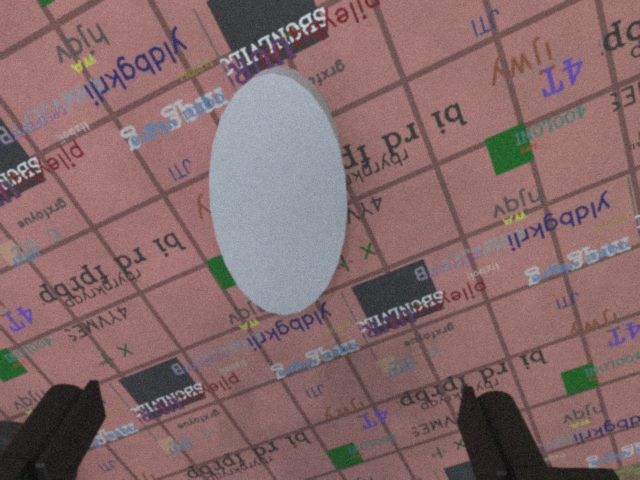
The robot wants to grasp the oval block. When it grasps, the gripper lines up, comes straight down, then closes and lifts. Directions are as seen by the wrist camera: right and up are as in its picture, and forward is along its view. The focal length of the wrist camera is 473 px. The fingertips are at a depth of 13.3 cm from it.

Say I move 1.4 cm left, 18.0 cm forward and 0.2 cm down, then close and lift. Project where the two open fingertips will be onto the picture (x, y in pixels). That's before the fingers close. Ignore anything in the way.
[206, 310] and [357, 312]

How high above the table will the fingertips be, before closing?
1.6 cm

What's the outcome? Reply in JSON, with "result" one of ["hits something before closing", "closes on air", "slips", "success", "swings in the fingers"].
{"result": "closes on air"}
